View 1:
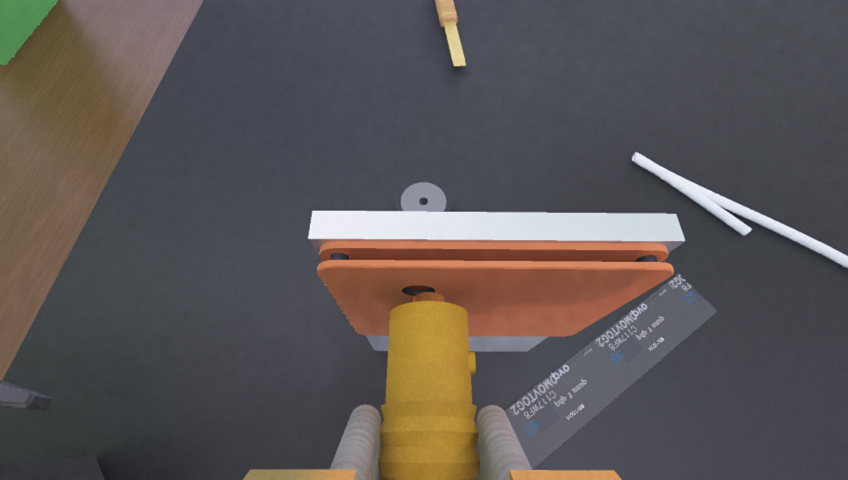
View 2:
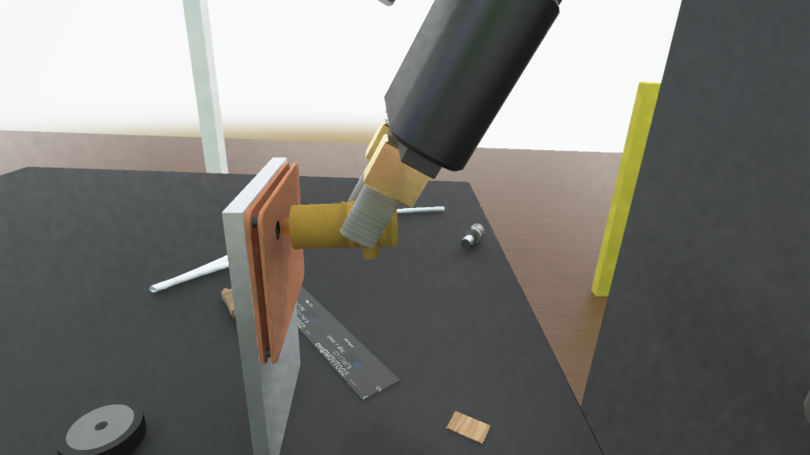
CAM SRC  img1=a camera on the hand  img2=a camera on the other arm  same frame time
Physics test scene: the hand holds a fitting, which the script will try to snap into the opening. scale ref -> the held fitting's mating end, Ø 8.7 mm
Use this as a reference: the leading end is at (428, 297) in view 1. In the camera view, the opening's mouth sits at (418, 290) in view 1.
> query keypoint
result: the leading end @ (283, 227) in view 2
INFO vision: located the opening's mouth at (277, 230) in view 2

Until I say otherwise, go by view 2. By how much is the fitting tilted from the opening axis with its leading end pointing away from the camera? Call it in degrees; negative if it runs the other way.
1
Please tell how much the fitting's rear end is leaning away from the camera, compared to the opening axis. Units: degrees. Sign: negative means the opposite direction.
-1
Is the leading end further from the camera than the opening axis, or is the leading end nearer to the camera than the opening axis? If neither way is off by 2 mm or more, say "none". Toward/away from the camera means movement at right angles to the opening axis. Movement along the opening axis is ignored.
further
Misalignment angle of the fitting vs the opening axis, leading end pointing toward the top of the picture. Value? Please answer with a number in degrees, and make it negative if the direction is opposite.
-3
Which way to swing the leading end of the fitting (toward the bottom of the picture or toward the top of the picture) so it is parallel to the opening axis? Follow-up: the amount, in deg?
up, 3°
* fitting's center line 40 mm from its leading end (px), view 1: (428, 453)
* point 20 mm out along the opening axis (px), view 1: (417, 360)
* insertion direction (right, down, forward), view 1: [0.00, -0.90, 0.45]
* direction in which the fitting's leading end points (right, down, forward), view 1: [0.01, -0.87, 0.50]
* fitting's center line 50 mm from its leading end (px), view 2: (383, 223)
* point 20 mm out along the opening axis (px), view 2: (318, 230)
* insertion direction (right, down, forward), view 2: [-1.00, -0.01, -0.07]
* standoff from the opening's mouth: 2.0 mm
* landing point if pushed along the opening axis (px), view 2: (279, 227)
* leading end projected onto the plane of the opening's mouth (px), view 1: (428, 290)
